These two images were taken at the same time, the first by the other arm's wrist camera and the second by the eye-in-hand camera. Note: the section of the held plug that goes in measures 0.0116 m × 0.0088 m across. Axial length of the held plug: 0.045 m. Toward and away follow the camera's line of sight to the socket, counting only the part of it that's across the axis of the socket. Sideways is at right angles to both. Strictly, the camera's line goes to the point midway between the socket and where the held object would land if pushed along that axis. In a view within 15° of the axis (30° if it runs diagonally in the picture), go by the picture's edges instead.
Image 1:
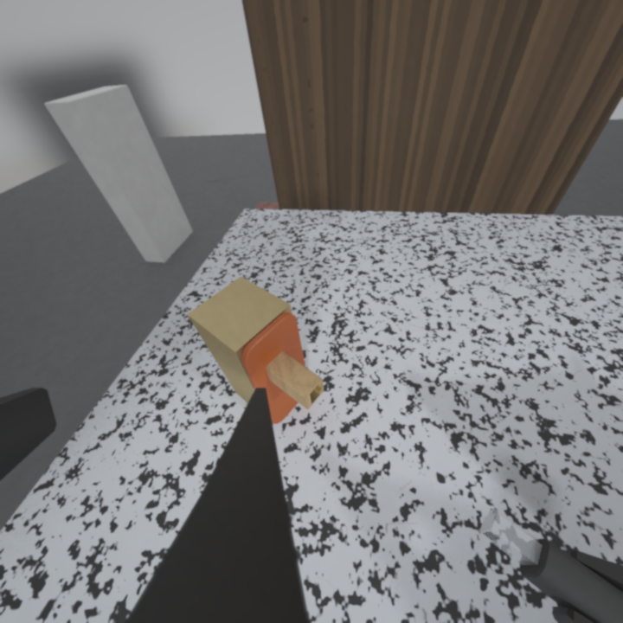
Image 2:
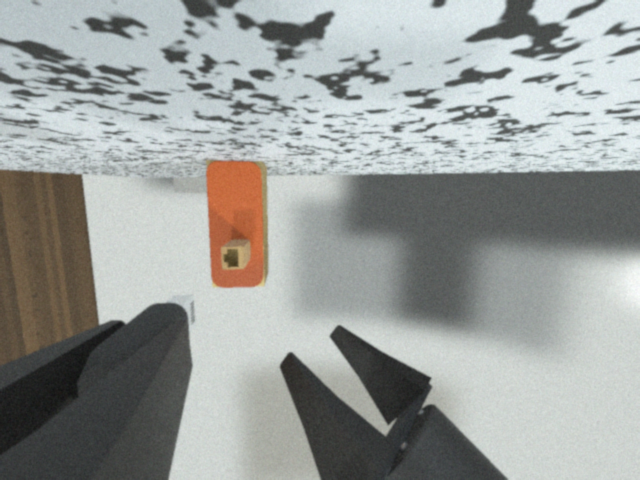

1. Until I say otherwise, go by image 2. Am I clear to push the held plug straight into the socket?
Yes. It's lined up and straight, so guide it straight in.
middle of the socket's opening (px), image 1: [315, 394]
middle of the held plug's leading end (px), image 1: [487, 522]
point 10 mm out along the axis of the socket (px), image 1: [329, 405]
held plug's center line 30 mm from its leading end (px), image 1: [584, 595]
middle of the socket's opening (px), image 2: [232, 258]
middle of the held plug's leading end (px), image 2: [185, 310]
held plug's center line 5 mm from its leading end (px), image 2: [179, 316]
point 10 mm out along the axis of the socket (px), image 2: [229, 261]
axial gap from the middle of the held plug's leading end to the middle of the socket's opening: 86.2 mm
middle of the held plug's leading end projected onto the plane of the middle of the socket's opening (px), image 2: [233, 257]
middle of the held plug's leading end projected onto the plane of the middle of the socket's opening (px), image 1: [314, 394]
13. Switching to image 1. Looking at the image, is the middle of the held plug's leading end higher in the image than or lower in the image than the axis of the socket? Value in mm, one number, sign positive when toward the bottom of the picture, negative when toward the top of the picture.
+0.2
